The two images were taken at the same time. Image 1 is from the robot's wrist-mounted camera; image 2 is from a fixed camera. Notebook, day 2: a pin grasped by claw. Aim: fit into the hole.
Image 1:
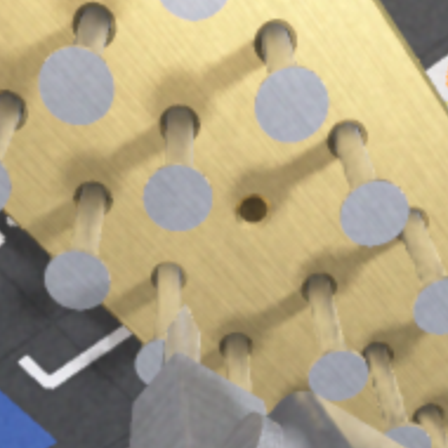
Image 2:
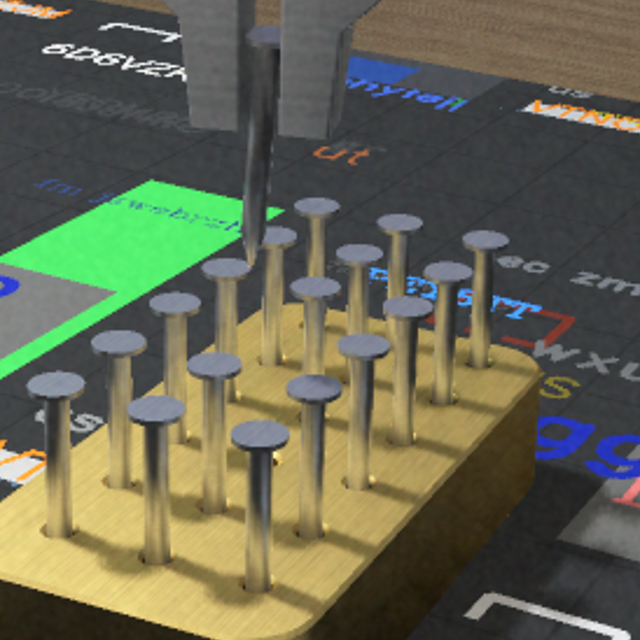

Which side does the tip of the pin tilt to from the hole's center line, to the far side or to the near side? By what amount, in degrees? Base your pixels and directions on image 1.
2.6 deg to the near side
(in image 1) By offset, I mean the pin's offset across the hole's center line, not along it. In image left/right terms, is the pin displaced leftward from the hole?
Yes
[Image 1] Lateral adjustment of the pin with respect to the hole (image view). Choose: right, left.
Right
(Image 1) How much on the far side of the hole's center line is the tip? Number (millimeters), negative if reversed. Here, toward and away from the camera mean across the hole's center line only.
-8
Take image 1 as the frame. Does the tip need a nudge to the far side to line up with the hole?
yes
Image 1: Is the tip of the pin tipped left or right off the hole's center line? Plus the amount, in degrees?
3.0 deg right
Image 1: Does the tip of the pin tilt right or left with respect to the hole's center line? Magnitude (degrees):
3.0 deg right
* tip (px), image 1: (185, 306)
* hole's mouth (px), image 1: (253, 212)
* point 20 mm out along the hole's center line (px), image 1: (261, 271)
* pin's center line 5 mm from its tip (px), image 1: (183, 330)
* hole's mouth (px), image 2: (265, 459)
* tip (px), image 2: (250, 266)
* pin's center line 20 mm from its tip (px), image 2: (259, 154)
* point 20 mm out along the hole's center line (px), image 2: (267, 357)
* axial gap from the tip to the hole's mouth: 43 mm
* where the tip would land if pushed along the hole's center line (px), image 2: (247, 495)
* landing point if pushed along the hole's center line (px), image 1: (186, 166)
